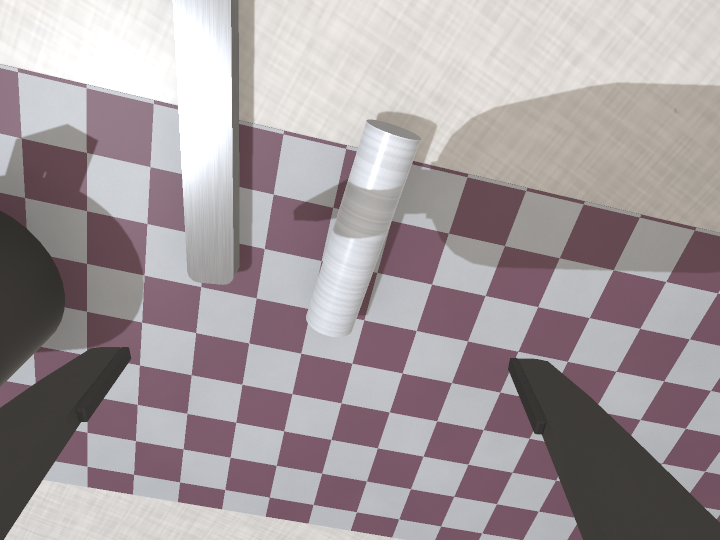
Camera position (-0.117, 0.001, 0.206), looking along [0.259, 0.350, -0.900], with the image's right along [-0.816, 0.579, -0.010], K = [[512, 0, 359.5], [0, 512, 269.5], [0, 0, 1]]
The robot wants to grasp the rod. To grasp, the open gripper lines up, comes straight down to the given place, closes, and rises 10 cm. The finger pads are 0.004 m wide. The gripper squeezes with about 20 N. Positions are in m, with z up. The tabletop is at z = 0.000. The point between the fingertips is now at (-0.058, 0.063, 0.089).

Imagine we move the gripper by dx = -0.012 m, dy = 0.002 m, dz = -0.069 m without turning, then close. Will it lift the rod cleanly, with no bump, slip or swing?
No

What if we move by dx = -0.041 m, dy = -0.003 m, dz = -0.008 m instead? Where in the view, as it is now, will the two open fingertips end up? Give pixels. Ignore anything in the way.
(240, 255) and (631, 266)

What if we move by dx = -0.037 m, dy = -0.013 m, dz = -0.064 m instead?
(248, 177) and (536, 186)
